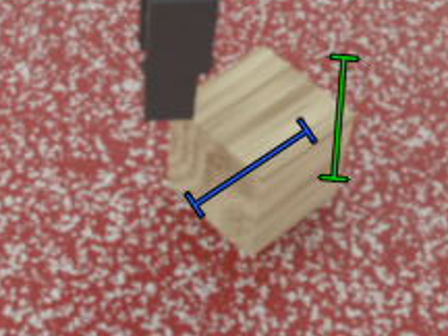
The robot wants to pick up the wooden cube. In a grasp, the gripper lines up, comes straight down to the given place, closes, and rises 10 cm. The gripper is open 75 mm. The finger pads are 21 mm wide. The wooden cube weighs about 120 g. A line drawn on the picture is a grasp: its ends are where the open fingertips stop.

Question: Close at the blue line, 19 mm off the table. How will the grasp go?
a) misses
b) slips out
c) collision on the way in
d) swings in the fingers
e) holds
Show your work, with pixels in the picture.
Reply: Open fingertips: (194, 205) and (306, 130)
Way in: clear.
The fingers overlap it by 40 mm from their tips.
Width at the pads: 59 mm
Once gripped, the pads press on it head-on.
Weight: about 120 g
Center of mass: (256, 150), 1 mm horizontally from the middle of where it's gripped
The pads can hold that.
Answer: e
